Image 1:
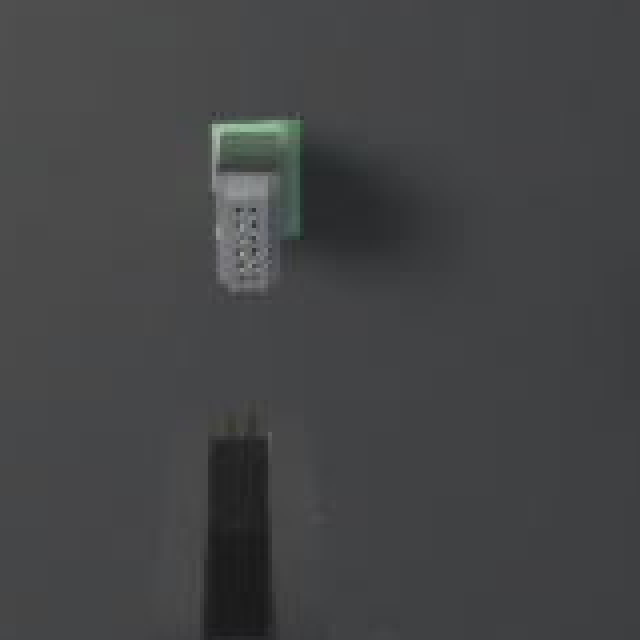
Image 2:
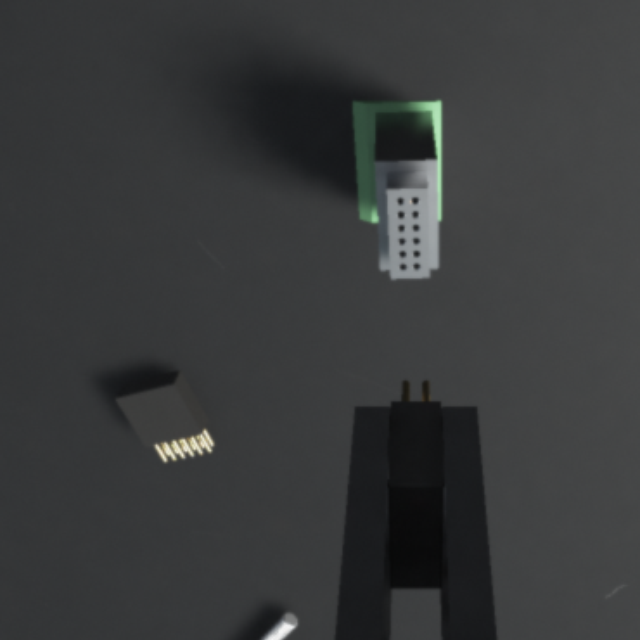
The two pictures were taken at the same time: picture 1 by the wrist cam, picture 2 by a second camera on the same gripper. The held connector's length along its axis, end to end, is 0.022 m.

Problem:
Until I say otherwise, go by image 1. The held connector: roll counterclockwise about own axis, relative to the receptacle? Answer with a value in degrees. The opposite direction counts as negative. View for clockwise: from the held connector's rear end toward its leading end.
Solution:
-1
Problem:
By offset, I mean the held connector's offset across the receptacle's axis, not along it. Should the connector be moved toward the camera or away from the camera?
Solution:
toward the camera
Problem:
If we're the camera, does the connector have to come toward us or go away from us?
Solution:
toward us
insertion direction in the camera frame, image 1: [0.03, -0.40, 0.92]
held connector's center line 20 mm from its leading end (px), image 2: x=415, y=526
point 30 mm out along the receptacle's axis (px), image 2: x=413, y=323
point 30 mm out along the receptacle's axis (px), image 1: x=242, y=330
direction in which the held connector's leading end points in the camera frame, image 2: [0.00, -0.63, 0.78]
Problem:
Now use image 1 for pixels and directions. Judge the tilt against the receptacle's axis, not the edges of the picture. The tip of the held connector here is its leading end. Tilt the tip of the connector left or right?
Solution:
Right
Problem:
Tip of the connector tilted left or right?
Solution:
Left
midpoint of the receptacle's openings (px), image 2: x=408, y=235
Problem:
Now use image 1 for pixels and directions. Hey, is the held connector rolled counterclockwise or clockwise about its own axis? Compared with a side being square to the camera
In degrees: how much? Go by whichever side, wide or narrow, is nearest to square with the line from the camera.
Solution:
0°
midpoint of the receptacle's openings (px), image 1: x=247, y=245
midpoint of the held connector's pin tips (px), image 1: x=240, y=459
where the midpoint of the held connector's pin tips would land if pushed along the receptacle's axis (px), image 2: x=406, y=224
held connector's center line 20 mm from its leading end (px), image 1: x=240, y=574
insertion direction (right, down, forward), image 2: [-0.03, -0.64, 0.76]
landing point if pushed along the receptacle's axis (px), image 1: x=250, y=257
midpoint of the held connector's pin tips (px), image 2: x=415, y=424
